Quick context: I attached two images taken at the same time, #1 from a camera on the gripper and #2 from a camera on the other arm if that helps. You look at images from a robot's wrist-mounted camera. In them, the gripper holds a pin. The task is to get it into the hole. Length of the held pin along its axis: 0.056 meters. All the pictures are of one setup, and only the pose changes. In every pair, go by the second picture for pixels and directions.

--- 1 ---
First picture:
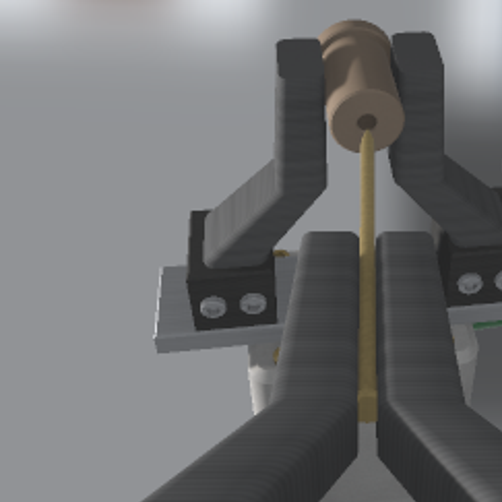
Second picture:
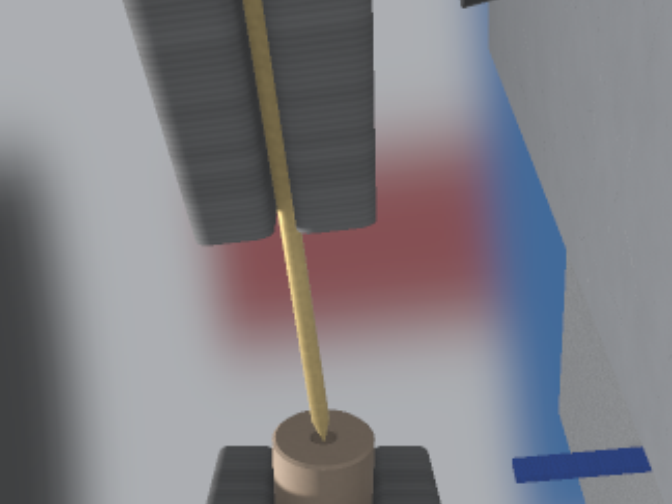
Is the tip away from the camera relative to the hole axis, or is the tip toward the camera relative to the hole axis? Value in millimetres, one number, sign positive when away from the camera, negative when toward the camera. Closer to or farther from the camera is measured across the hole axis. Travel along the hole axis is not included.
-1.2

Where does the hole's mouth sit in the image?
(323, 435)

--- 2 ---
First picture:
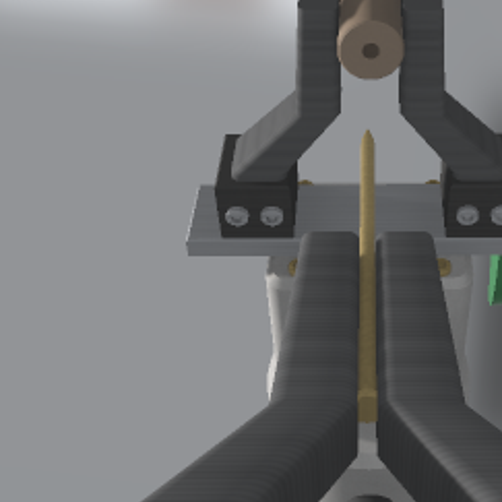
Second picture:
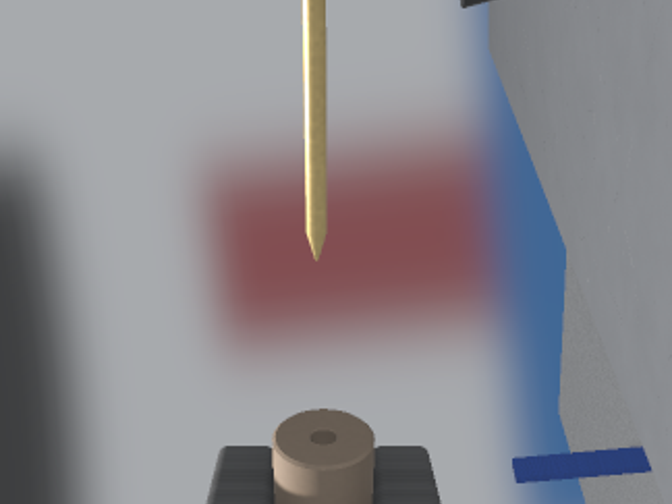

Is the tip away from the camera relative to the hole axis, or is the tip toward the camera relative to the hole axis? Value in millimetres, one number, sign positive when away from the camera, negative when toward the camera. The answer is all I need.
-1.7

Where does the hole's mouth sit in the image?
(323, 435)

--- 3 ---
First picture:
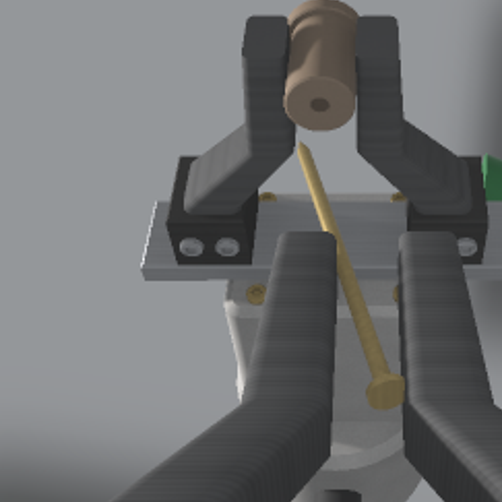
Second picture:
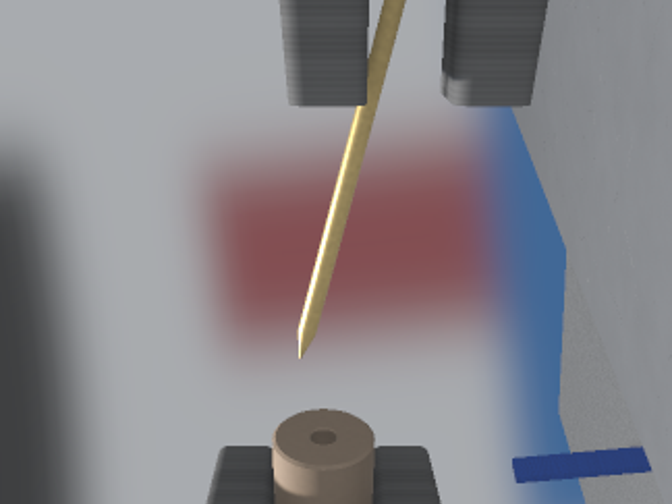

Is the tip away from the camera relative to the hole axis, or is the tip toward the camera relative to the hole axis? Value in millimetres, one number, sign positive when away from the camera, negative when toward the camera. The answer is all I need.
+1.0

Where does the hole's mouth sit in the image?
(323, 435)

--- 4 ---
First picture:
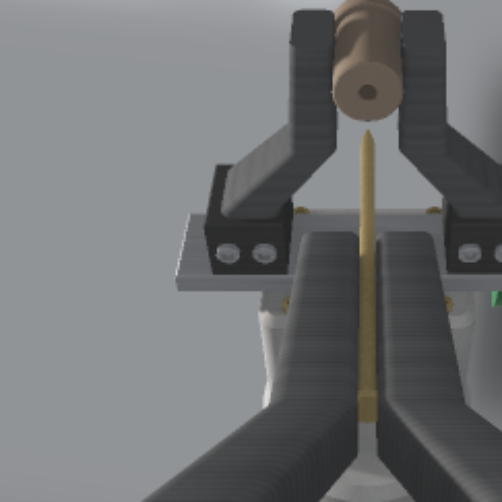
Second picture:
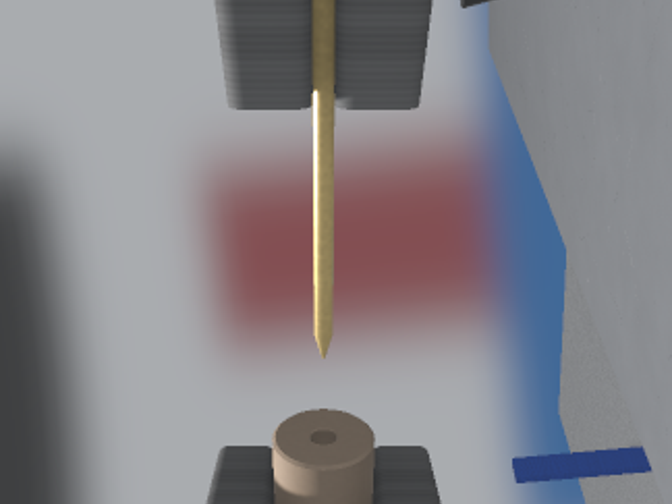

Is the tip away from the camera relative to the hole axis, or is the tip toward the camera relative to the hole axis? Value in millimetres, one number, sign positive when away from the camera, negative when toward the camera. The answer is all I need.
0.0

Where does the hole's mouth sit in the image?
(323, 435)
